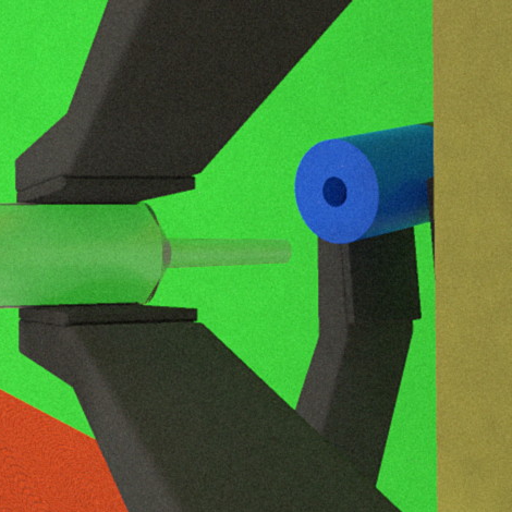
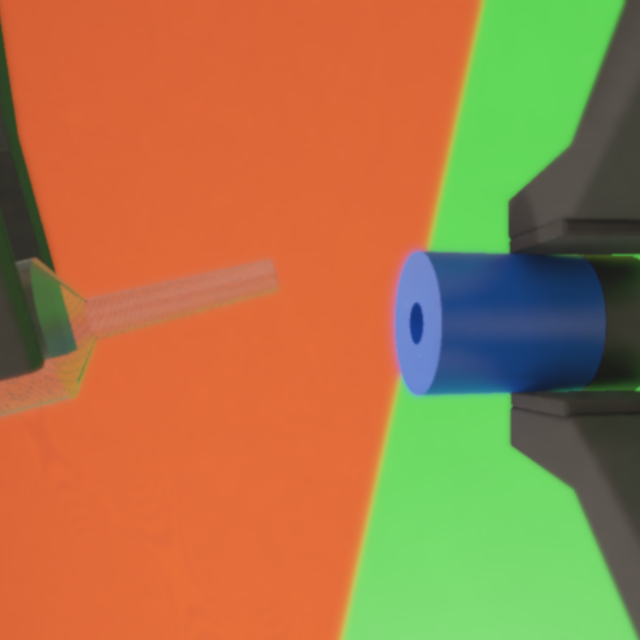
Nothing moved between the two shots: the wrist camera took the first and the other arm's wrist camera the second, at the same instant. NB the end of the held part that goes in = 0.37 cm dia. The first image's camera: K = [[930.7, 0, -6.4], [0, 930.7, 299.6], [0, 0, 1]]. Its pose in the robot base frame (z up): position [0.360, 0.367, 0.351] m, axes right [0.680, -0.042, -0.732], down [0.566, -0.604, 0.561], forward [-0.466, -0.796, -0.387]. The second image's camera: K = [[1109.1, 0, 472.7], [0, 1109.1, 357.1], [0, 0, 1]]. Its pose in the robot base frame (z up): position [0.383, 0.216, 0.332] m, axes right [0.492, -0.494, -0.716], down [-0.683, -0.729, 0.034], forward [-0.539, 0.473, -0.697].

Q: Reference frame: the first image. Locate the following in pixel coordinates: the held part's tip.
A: (285, 251)
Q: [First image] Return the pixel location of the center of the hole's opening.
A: (334, 192)
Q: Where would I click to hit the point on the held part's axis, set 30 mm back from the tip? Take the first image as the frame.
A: (56, 254)
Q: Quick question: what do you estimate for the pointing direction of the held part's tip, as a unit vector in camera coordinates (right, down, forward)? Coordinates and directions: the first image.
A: [0.97, -0.03, 0.22]
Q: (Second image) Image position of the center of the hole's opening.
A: (416, 323)
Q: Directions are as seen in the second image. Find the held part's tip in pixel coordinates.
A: (275, 274)
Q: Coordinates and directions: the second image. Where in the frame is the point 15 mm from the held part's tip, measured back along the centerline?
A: (104, 316)
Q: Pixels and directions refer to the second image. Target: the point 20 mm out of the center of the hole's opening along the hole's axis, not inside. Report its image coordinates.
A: (210, 323)
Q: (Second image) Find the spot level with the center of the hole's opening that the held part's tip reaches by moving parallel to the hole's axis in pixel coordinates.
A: (436, 277)
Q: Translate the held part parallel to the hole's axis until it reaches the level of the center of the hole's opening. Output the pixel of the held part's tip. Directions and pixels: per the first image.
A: (368, 230)
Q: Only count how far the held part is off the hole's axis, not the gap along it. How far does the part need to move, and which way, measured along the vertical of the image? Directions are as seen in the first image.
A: 6.1 mm toward the top
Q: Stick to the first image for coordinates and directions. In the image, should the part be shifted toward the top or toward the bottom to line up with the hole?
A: Toward the top
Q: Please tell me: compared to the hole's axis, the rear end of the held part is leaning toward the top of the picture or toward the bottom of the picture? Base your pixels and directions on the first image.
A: Up
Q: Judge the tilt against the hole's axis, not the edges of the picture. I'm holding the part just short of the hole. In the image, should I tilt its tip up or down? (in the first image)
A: Up
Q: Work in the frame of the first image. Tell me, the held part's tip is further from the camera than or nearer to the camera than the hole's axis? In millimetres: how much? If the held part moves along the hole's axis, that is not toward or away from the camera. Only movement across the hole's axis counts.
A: Nearer, 4.0 mm
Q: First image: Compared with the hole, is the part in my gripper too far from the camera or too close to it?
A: It's too close to the camera.
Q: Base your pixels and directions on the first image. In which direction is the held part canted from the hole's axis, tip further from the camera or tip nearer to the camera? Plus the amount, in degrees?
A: Nearer, 14°
